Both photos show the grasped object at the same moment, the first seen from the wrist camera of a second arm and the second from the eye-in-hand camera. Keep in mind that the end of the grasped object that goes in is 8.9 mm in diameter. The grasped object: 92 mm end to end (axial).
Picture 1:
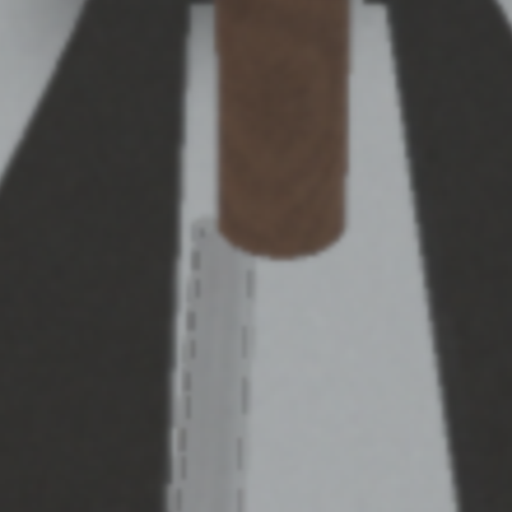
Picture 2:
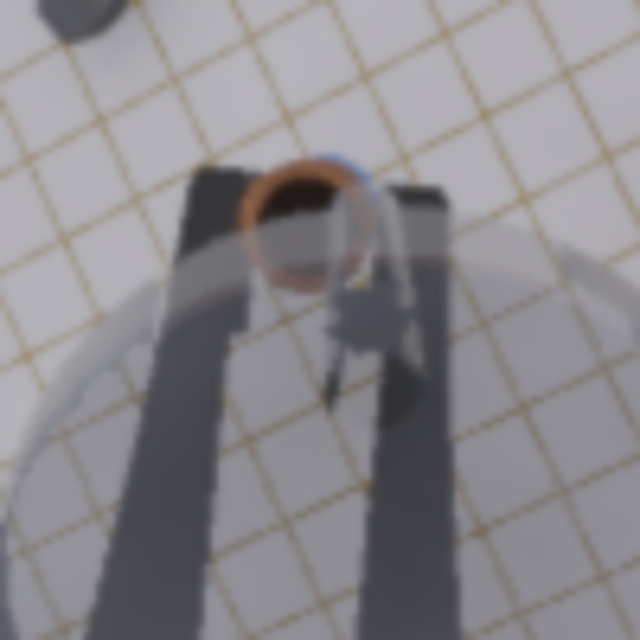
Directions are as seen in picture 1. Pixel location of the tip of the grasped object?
(226, 225)
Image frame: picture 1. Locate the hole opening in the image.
(281, 224)
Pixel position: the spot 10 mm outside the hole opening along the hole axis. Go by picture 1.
(280, 302)
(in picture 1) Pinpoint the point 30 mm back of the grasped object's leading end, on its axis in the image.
(210, 491)
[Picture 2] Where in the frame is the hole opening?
(306, 226)
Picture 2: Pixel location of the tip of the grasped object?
(365, 214)
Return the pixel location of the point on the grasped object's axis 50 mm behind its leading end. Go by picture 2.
(375, 403)
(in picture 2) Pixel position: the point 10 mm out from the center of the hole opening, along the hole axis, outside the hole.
(302, 230)
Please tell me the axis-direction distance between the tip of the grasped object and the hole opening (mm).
1.4 mm
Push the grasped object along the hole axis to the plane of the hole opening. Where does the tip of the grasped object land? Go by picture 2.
(365, 213)
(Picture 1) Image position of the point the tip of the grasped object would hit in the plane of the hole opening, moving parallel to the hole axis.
(225, 214)
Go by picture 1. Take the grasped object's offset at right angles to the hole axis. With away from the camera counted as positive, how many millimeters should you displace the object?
-1.9 mm
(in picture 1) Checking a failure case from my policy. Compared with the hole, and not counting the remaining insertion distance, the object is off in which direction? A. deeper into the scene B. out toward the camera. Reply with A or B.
A
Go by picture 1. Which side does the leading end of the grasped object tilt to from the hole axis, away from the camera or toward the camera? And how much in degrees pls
away, 17°
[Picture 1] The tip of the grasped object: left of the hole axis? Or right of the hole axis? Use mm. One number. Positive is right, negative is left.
-6.1
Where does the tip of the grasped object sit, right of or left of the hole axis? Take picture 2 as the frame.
right
